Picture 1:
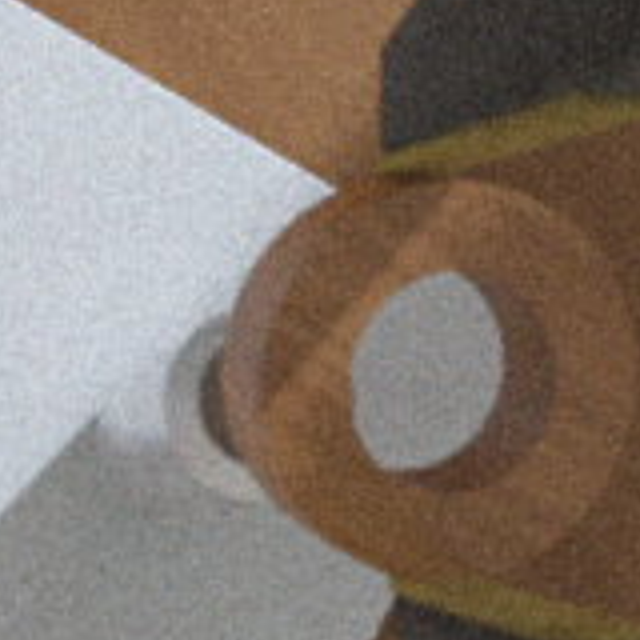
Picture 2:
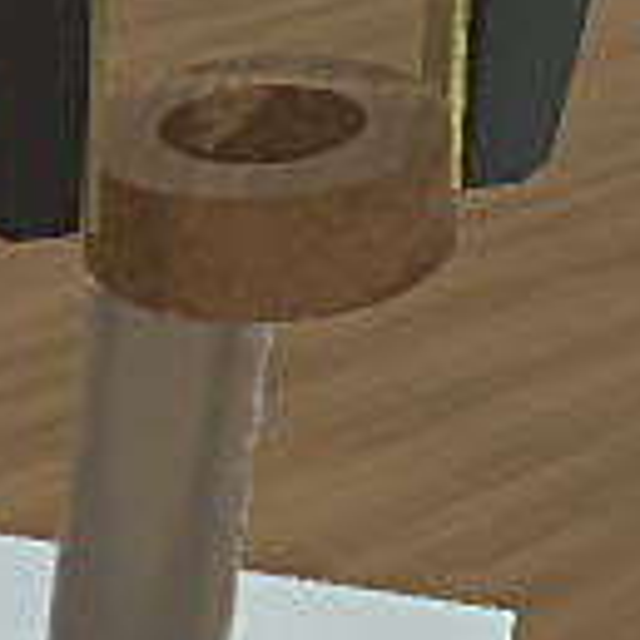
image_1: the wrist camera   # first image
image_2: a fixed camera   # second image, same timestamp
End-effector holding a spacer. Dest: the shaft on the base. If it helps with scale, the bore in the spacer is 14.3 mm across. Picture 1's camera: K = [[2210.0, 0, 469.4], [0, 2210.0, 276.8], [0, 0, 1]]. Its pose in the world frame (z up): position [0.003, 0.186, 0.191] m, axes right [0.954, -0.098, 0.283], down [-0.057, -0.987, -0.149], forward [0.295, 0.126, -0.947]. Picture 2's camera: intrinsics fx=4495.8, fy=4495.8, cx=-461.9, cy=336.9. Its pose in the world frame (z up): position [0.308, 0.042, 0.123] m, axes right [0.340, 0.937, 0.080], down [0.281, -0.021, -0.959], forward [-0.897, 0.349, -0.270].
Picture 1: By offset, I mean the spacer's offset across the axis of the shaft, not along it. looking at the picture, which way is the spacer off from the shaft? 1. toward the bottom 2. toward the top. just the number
2
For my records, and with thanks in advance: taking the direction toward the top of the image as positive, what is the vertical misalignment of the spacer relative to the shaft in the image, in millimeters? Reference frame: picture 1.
+2.3 mm
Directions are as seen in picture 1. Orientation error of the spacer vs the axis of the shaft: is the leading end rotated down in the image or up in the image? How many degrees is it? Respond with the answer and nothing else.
up, 13°
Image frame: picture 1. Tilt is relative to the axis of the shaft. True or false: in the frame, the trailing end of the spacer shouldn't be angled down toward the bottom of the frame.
True
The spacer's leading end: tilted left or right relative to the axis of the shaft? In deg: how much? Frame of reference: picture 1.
left, 6°
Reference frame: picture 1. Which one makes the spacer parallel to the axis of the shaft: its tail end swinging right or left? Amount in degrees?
left, 6°
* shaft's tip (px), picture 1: (265, 399)
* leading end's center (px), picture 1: (405, 364)
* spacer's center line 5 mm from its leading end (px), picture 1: (431, 374)
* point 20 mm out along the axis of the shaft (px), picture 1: (332, 367)
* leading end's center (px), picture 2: (269, 247)
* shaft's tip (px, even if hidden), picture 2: (185, 258)
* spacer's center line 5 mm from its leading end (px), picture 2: (265, 182)
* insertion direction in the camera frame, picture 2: [-0.08, 0.96, 0.27]
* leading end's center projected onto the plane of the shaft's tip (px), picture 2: (263, 292)
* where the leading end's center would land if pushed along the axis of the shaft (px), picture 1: (393, 370)
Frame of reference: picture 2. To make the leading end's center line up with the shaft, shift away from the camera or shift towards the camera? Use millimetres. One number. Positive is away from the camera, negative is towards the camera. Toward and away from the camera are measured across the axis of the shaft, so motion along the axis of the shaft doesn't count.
+7.1
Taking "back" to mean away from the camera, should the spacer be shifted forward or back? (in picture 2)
back
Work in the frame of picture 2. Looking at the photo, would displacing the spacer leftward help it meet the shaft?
Yes
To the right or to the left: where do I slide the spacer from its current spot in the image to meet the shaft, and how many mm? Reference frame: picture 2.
To the left, 5.7 mm
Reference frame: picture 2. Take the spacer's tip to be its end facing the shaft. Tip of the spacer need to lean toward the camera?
Yes
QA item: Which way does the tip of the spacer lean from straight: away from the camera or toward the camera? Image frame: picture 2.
The tip leans 11° away from the camera.
